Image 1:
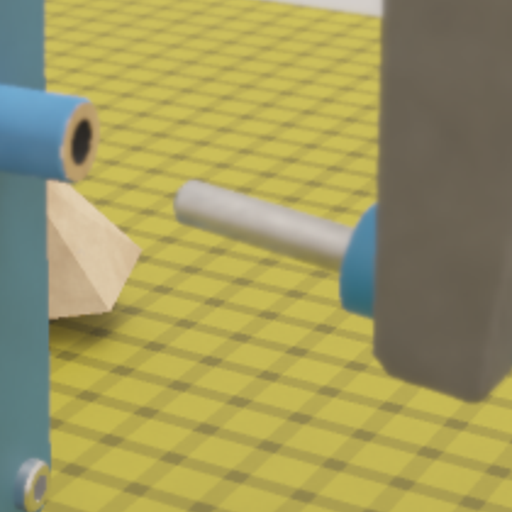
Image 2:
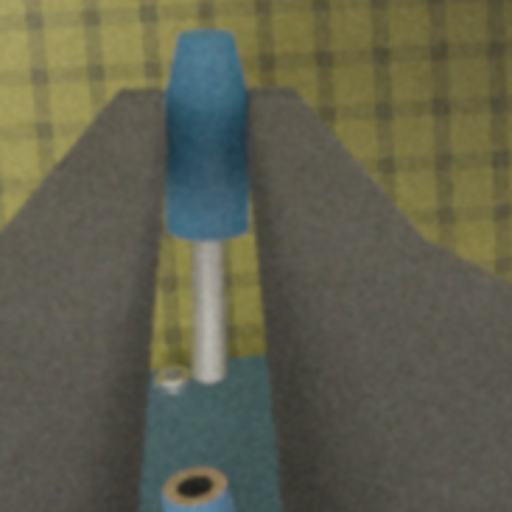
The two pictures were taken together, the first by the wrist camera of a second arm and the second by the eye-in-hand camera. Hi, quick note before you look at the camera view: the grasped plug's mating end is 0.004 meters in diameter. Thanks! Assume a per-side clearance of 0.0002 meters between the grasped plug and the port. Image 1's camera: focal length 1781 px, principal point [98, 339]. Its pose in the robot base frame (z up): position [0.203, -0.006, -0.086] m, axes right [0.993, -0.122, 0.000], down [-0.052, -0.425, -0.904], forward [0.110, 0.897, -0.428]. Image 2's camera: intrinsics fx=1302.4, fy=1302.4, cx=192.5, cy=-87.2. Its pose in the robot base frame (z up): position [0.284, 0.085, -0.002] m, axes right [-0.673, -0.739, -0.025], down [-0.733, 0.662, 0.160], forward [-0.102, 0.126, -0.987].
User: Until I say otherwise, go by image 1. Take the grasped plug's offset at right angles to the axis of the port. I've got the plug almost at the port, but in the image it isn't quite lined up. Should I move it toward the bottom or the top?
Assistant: top
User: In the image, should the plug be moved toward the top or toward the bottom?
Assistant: Top
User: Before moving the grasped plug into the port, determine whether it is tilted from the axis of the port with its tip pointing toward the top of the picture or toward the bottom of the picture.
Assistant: Up
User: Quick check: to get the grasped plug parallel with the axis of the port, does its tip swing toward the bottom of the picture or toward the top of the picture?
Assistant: Down
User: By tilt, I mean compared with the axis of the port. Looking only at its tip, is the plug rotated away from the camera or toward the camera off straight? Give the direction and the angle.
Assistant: Away from the camera, 6°
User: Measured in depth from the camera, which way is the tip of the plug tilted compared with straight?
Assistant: Away from the camera
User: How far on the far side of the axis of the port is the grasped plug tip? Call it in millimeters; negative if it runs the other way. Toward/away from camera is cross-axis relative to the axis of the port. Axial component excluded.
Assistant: -2.1
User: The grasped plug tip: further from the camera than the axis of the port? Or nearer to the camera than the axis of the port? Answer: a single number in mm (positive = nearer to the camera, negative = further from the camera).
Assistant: +2.1
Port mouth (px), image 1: [81, 141]
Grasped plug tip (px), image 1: [181, 200]
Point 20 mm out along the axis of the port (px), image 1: [287, 176]
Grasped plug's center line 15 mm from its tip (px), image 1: [334, 247]
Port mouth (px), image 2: [194, 486]
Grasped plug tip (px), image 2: [209, 378]
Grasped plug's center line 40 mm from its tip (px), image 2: [205, 36]
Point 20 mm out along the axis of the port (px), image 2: [169, 324]
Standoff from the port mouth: 11.6 mm
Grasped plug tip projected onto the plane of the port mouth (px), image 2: [223, 470]
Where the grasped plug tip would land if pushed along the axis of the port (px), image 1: [64, 179]
